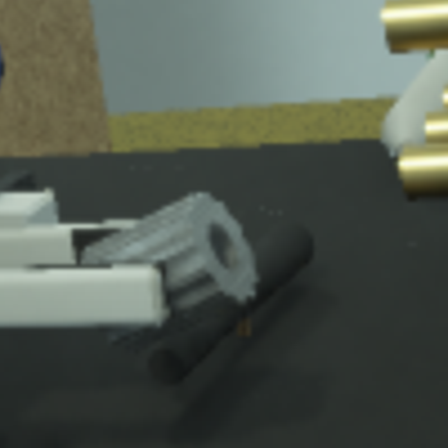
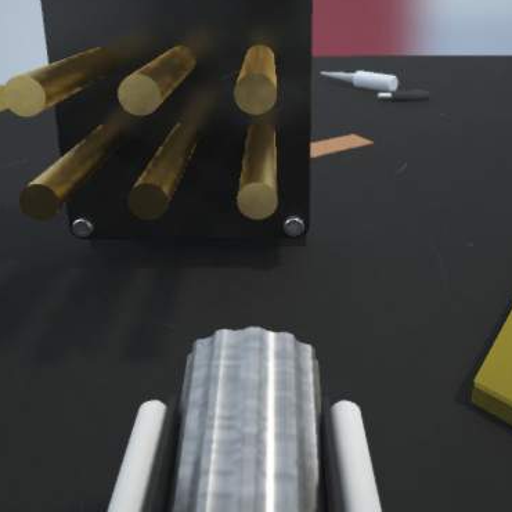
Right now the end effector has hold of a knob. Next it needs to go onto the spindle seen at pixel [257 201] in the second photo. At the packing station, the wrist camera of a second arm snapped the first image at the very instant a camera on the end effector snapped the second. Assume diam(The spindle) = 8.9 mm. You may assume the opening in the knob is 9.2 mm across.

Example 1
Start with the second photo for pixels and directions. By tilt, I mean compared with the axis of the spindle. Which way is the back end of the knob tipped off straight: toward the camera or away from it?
The back end is tipped away from the camera.
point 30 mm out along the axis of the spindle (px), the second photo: x=252, y=289
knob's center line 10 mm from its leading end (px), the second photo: x=249, y=436
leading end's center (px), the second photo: x=253, y=360
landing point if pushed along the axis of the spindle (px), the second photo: x=258, y=244
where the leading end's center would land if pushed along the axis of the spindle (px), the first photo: x=414, y=236
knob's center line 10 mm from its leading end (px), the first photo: x=175, y=269
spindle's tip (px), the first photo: x=406, y=173
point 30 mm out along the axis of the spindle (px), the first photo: x=229, y=184
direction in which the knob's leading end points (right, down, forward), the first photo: [0.85, -0.44, -0.29]
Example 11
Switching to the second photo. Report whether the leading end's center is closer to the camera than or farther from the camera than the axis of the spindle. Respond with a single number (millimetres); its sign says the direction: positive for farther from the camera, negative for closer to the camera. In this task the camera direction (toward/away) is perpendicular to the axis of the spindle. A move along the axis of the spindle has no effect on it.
+10.7
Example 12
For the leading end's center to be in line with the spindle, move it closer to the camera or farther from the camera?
closer
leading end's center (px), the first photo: x=223, y=246
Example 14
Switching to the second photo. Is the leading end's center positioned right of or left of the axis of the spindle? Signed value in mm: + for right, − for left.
+0.7
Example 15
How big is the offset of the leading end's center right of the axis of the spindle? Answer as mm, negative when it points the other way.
+0.7
